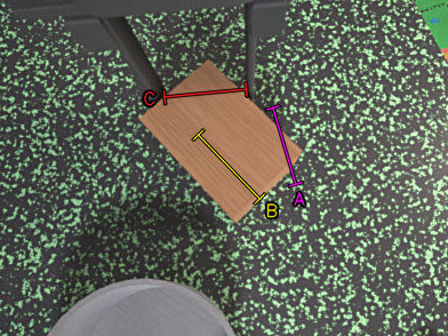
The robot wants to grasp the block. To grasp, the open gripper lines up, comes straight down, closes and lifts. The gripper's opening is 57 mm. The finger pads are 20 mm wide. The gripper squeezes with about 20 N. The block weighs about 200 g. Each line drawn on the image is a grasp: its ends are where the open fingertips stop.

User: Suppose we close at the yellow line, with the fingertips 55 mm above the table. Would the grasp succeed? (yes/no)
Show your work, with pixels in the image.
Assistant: Open fingertips: [198, 135] and [259, 198]
Way in: a finger hits the block at [203, 114].
Answer: no
